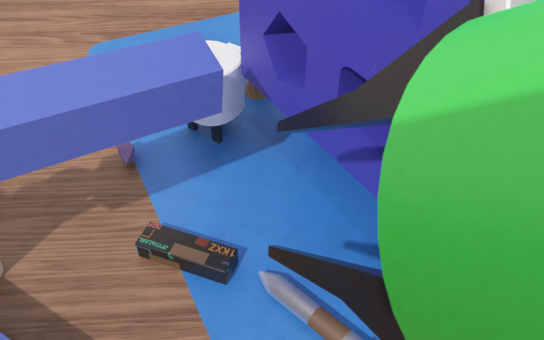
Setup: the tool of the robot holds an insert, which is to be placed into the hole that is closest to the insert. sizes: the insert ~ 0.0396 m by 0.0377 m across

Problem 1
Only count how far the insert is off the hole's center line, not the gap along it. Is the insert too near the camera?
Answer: No
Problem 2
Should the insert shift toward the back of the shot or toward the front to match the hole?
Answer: Toward the front
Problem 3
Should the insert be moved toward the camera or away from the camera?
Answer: toward the camera
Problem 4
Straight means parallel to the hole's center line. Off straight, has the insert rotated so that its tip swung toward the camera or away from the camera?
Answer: Away from the camera
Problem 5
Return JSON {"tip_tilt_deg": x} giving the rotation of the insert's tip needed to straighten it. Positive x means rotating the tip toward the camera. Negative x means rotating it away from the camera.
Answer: {"tip_tilt_deg": 3}
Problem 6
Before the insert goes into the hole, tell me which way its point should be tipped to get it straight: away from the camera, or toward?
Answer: Toward
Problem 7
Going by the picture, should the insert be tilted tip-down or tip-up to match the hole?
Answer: tip-up
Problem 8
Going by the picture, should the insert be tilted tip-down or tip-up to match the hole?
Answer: tip-up
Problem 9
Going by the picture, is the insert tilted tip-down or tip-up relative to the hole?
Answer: tip-down
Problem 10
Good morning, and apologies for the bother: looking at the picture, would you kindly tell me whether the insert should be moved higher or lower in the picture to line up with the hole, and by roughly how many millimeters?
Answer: Lower, by 3.8 mm
